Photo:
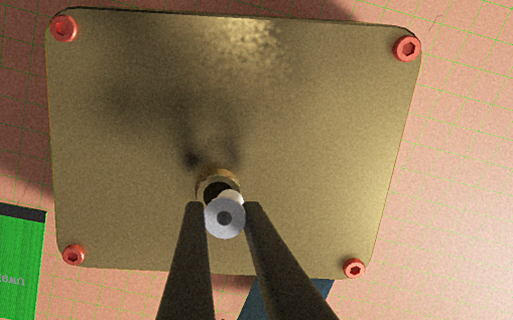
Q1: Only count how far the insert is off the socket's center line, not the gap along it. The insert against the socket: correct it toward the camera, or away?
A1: toward the camera

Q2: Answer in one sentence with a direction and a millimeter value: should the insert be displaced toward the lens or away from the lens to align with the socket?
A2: It should be displaced 1.2 mm toward the lens.

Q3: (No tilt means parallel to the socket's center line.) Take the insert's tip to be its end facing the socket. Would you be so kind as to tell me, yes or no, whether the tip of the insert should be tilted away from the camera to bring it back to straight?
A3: No

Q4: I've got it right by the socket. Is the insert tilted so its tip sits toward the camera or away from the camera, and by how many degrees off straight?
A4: Tip away from the camera, 14°

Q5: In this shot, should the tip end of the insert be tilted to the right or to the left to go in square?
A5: It should be tilted to the left.

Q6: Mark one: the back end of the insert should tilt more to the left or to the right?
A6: right

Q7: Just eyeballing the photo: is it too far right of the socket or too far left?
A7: It's too far right.
